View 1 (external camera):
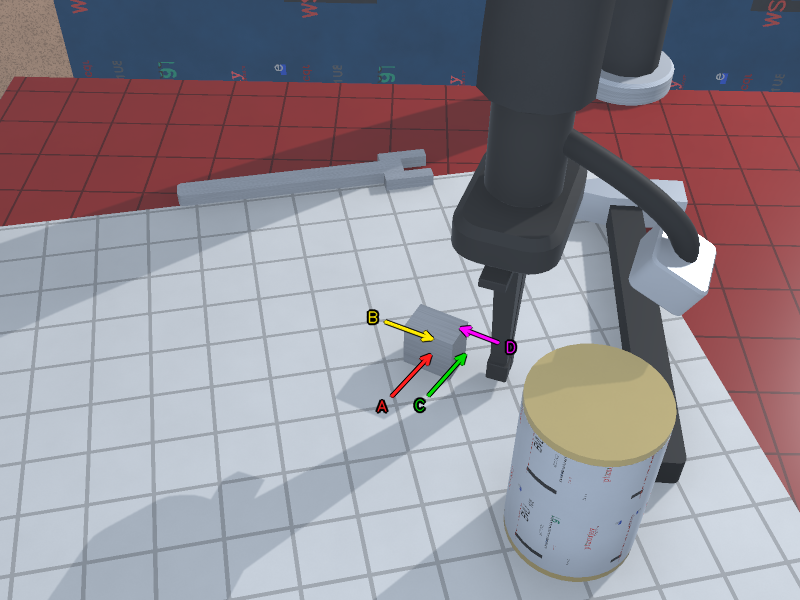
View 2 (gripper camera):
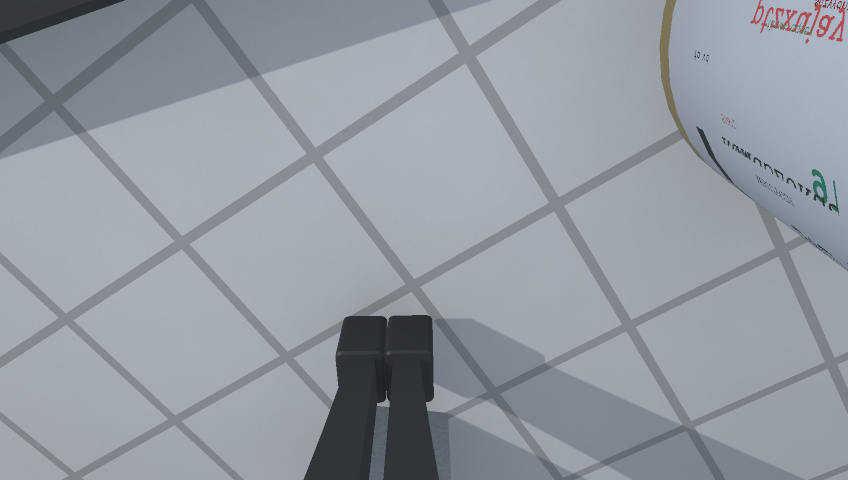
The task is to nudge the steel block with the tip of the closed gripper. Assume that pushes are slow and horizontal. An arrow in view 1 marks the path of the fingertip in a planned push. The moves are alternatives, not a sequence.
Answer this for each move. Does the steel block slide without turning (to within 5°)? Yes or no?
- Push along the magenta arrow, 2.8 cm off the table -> No
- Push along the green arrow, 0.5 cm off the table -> No
